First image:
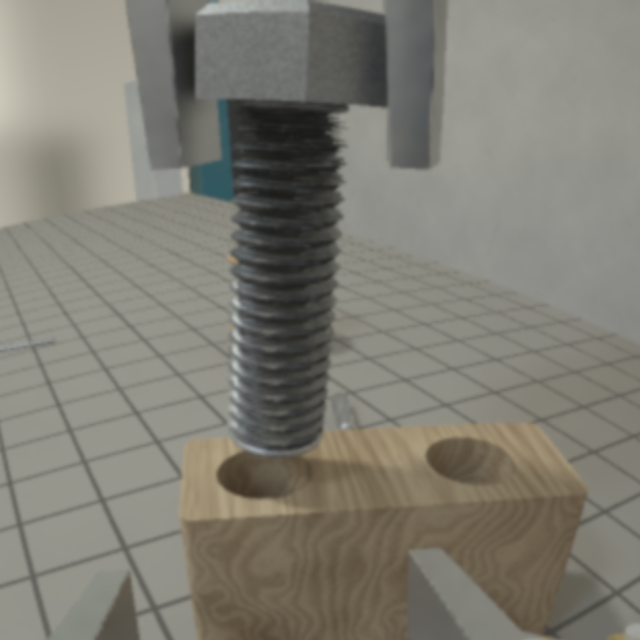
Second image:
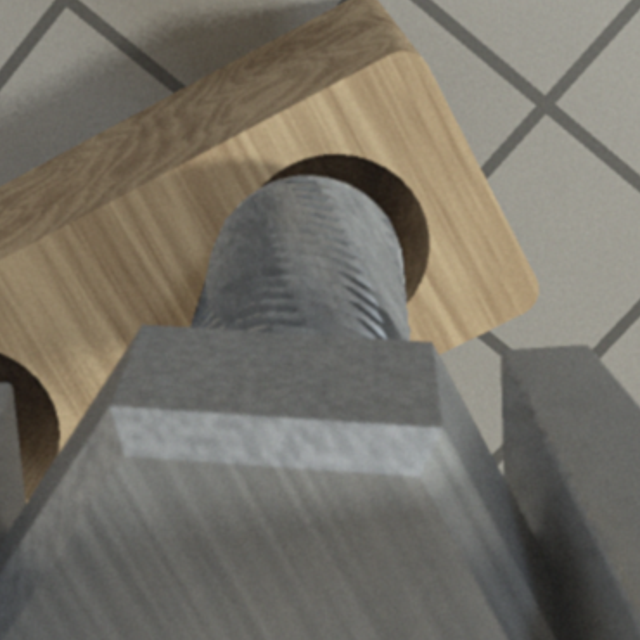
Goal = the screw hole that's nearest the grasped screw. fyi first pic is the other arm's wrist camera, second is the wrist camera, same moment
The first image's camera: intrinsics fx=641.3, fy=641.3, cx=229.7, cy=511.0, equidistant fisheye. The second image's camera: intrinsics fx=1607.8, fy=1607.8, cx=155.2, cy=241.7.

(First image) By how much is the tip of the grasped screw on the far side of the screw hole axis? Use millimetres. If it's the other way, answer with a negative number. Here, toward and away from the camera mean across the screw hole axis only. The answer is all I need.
-2.6
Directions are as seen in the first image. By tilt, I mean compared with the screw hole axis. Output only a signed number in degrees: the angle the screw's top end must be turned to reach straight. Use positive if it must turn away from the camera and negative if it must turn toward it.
2
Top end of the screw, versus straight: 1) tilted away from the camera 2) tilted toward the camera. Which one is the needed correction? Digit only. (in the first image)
1
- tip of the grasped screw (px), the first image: [275, 434]
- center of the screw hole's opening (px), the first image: [264, 471]
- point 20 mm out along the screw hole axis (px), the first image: [260, 387]
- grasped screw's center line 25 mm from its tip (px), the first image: [281, 319]
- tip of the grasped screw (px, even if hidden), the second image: [307, 264]
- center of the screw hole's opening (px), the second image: [333, 247]
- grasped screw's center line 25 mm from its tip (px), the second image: [298, 346]
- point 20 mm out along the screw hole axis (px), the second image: [348, 303]
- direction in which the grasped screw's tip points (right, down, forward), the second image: [0.12, -0.28, 0.95]
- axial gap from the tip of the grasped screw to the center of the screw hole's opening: 10.6 mm
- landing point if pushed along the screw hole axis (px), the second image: [302, 236]
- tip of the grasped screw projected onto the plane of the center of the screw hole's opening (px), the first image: [276, 477]
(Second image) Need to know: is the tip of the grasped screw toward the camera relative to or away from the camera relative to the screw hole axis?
toward
